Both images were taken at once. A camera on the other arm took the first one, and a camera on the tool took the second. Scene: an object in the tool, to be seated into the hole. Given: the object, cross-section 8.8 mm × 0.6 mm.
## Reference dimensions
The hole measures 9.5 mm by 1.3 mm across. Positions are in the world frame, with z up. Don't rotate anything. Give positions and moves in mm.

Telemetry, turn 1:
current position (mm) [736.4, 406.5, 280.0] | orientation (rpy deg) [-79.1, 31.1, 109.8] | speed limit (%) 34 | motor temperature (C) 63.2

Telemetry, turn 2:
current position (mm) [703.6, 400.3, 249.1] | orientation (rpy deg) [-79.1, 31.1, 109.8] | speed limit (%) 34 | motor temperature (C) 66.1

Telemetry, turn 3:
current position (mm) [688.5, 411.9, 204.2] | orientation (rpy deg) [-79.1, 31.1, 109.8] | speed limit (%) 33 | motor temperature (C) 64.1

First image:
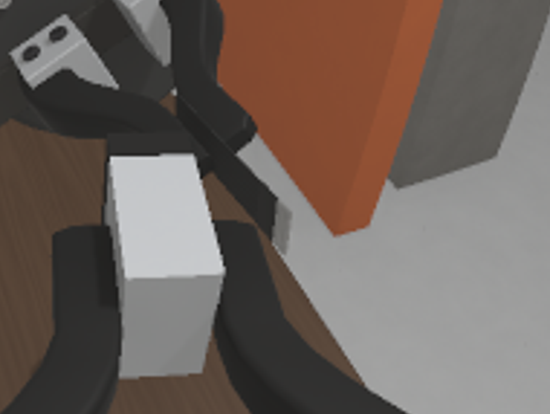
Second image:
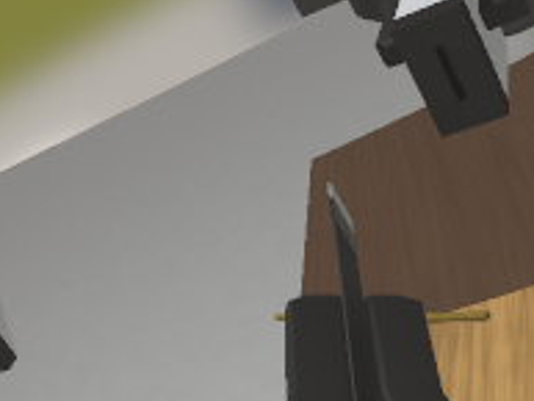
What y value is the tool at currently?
411.9 mm

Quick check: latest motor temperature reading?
64.1 C

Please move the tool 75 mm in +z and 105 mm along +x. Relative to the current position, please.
[105.0, 0.0, 75.0]
